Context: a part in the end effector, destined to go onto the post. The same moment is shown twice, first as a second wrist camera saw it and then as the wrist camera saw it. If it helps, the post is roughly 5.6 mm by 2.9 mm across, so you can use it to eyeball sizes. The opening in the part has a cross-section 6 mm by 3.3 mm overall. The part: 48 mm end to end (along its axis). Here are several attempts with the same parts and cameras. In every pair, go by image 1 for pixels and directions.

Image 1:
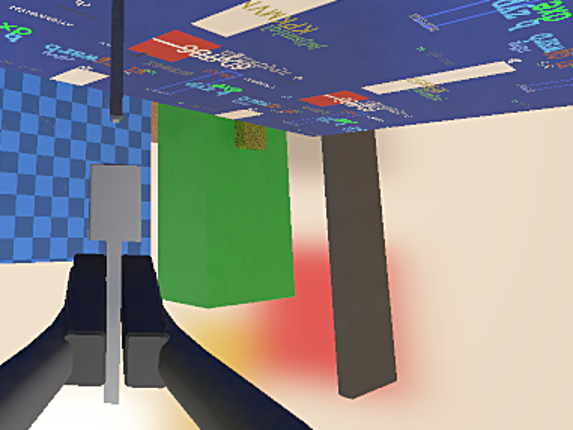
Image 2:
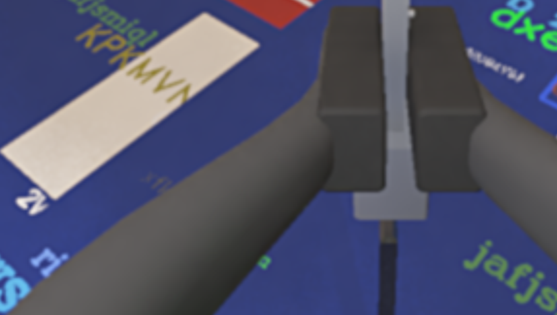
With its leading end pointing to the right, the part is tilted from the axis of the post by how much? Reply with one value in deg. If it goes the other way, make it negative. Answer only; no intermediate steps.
0
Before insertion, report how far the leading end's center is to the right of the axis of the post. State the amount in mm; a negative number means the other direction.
0
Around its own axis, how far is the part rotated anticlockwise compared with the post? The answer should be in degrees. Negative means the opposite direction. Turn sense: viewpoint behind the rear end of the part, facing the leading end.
0
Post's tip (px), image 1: (115, 120)
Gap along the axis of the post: 11 mm

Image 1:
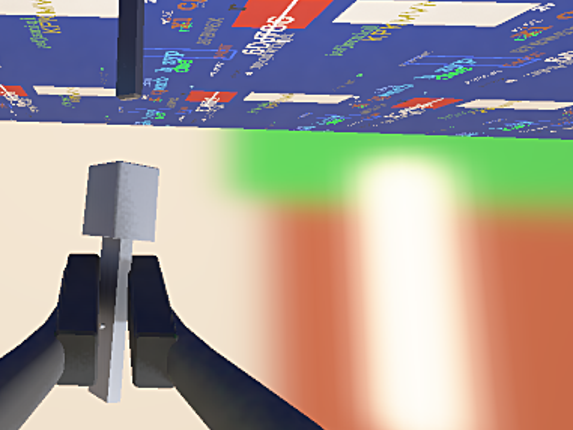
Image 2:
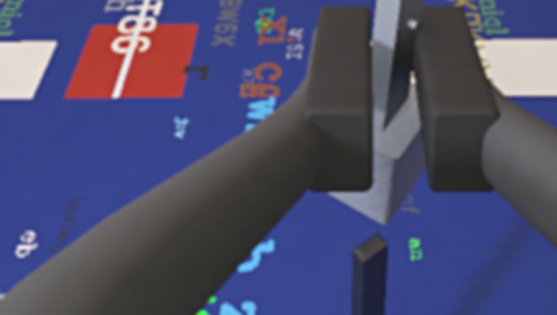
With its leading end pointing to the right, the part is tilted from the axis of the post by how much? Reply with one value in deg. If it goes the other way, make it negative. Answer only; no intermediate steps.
3
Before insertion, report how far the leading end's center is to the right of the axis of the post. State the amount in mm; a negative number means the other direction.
-1
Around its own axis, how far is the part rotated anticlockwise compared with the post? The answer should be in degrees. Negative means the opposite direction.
20
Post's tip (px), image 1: (128, 99)
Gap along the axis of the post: 16 mm
